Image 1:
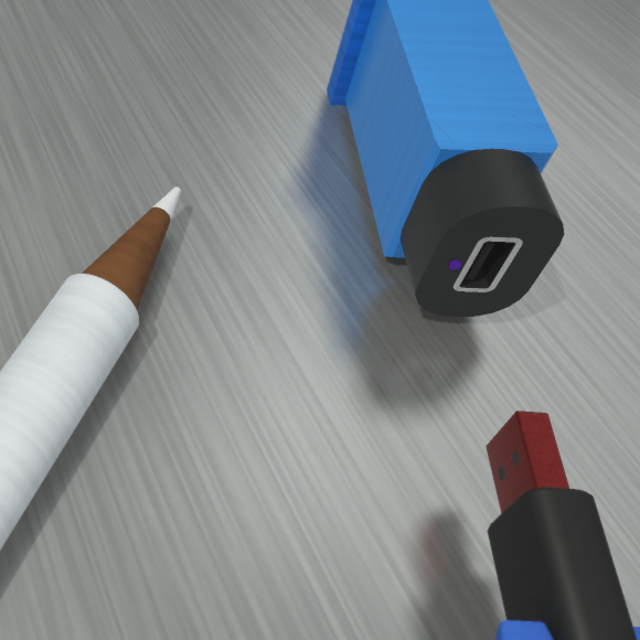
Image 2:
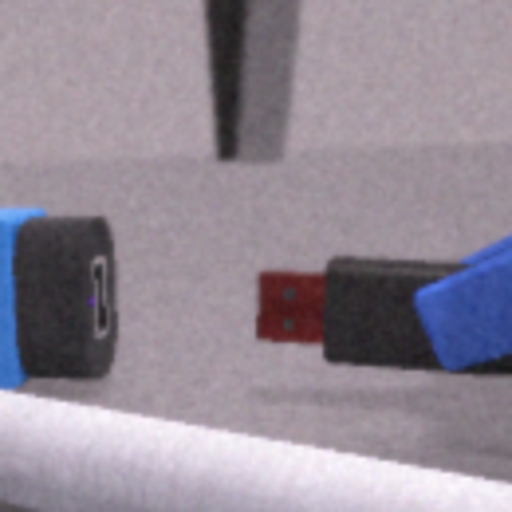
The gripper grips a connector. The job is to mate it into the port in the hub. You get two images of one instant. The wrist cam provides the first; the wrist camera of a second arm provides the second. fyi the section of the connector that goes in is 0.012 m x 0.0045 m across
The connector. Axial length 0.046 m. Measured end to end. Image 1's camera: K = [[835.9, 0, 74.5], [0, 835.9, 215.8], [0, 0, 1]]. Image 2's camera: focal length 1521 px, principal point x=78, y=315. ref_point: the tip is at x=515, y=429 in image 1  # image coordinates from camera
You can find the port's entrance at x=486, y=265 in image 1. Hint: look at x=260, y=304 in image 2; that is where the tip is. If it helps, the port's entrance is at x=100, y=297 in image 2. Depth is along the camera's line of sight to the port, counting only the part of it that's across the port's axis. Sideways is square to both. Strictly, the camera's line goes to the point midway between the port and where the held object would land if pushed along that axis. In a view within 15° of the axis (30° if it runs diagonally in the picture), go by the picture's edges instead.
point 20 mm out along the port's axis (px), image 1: x=522, y=367
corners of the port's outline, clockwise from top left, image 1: x=484, y=240, x=516, y=242, x=488, y=288, x=458, y=287
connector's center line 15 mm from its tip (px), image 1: x=542, y=533
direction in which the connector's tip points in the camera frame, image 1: [0.09, -0.77, 0.63]
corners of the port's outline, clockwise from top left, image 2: x=94, y=264, x=103, y=261, x=106, y=328, x=97, y=334
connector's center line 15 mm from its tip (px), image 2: x=346, y=310
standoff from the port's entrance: 30.5 mm
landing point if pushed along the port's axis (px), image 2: x=93, y=302
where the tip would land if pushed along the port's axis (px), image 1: x=461, y=265
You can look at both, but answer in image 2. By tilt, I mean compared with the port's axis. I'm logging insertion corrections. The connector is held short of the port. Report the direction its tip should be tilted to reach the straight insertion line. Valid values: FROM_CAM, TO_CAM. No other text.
TO_CAM
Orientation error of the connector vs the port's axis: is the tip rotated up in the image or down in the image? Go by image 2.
up
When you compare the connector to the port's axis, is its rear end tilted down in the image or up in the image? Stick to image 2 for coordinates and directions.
down
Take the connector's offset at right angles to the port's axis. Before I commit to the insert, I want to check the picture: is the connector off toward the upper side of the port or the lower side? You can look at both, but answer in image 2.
It's off toward the lower side in the picture.
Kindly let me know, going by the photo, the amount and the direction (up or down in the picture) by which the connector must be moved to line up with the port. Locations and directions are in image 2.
Up, 0.9 mm
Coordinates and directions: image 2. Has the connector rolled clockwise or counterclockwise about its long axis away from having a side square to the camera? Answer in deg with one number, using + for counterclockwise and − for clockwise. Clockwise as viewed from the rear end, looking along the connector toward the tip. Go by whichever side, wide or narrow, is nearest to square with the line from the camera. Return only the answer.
11.3
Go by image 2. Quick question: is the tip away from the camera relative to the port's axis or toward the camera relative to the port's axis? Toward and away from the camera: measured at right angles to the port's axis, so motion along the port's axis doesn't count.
toward
